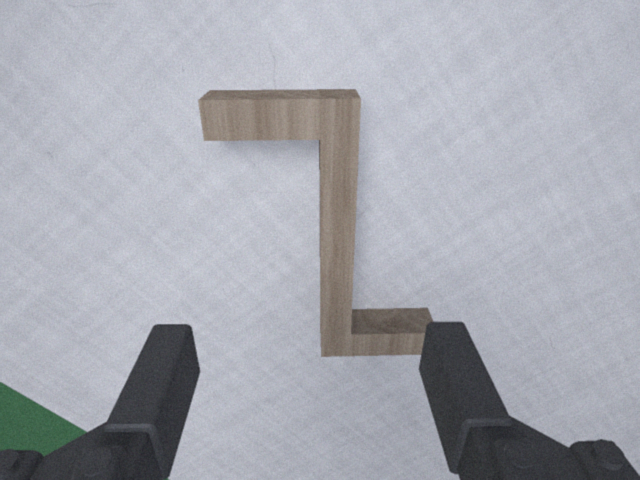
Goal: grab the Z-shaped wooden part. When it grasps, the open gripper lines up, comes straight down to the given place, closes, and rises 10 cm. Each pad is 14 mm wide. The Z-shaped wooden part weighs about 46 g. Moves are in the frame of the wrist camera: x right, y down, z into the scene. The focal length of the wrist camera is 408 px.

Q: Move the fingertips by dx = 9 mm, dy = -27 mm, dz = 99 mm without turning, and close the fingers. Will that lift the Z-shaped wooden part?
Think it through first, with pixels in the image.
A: Open fingertips: (276, 239) and (390, 238)
Their height above the table: 9 mm
Way in: clear.
The fingers overlap it by 12 mm from their tips.
Width at the pads: 15 mm
Once gripped, the pads press on it head-on.
Weight: about 46 g
Center of mass: (336, 239), 1 mm horizontally from the middle of where it's gripped
The pads can hold that.
Answer: Yes.

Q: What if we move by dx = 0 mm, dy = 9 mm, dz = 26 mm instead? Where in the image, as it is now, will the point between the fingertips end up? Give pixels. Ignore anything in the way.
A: (312, 353)

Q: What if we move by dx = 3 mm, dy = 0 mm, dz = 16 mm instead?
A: (320, 333)

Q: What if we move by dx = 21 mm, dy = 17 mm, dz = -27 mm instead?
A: (420, 475)

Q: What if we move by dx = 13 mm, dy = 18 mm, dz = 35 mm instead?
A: (351, 374)

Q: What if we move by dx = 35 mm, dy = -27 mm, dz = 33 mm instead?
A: (418, 240)

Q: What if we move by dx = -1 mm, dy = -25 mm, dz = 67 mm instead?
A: (312, 245)

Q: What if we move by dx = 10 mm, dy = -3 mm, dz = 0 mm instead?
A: (350, 335)
